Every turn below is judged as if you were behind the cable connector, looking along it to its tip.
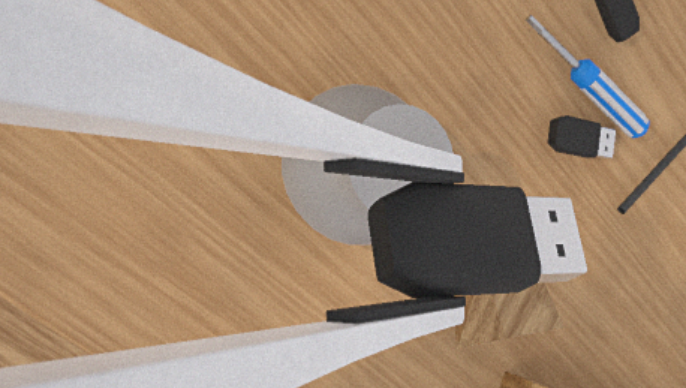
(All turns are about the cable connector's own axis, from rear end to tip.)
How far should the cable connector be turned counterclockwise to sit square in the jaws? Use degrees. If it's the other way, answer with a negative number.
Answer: -19
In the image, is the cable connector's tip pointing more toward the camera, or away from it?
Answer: away
